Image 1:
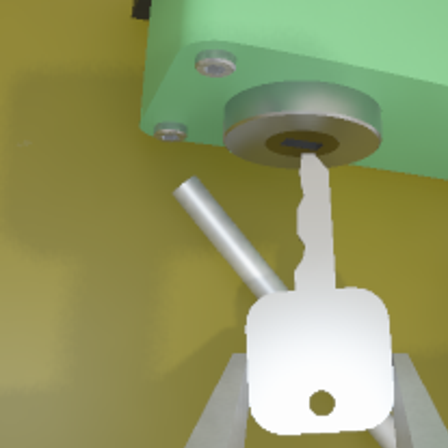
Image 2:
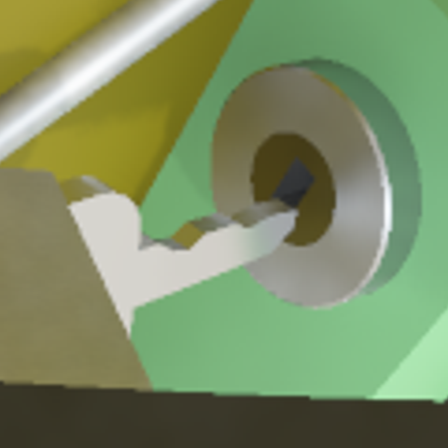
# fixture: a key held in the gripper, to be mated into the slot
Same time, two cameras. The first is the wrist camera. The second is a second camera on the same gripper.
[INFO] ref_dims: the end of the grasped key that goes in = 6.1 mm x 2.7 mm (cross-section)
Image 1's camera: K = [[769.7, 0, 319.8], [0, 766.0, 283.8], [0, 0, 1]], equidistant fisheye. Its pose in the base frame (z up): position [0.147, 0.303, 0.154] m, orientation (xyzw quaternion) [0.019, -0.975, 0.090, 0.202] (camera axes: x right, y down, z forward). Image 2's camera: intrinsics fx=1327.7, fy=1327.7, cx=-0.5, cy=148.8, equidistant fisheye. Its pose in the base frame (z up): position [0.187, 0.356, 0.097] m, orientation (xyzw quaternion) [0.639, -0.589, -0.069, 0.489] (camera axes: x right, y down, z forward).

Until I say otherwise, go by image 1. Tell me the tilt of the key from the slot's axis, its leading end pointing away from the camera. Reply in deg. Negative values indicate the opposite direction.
1

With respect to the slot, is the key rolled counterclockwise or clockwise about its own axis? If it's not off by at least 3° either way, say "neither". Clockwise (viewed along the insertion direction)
counterclockwise

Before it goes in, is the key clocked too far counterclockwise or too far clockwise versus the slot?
counterclockwise

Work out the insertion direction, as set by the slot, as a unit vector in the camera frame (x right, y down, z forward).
[0.00, -0.98, 0.18]

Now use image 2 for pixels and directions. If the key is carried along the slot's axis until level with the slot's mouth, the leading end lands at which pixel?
x=306, y=206

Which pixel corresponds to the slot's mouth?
x=292, y=189

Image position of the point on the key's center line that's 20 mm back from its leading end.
x=137, y=269

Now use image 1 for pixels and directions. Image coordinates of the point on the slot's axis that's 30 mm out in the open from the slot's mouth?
x=300, y=328

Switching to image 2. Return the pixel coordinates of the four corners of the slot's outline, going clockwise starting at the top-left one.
x=297, y=156, x=315, y=178, x=287, y=221, x=269, y=199

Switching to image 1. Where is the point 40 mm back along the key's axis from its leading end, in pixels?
x=322, y=412

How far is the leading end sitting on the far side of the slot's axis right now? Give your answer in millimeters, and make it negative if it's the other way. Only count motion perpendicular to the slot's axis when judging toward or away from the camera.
-2.3

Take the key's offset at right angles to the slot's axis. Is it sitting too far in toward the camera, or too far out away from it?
Too far in toward the camera

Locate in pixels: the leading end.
x=307, y=157

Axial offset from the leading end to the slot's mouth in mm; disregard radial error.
3.1 mm

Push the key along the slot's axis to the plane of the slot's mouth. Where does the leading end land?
x=308, y=139

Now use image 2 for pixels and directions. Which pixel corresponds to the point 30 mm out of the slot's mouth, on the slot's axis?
x=62, y=253

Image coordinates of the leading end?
x=286, y=212

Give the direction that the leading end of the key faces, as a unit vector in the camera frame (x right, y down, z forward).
[0.82, -0.23, 0.53]

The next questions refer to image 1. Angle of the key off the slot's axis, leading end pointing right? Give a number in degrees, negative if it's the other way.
-3

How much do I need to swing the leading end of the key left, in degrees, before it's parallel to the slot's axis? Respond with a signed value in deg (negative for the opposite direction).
-3

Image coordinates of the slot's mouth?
x=302, y=144

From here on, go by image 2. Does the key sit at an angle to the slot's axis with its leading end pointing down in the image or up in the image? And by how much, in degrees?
up, 3°

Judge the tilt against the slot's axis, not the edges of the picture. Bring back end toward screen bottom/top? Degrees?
Toward screen top, 3°
